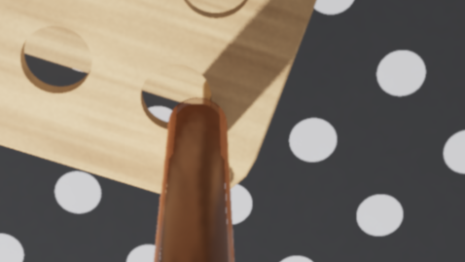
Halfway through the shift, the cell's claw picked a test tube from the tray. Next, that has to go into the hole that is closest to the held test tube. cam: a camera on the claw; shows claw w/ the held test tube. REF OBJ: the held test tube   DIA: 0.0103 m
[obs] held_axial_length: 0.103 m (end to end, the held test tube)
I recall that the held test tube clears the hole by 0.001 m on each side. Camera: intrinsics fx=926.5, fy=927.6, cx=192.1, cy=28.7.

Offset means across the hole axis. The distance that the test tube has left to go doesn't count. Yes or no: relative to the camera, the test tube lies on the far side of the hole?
Yes

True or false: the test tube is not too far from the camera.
False

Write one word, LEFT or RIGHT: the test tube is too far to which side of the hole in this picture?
RIGHT
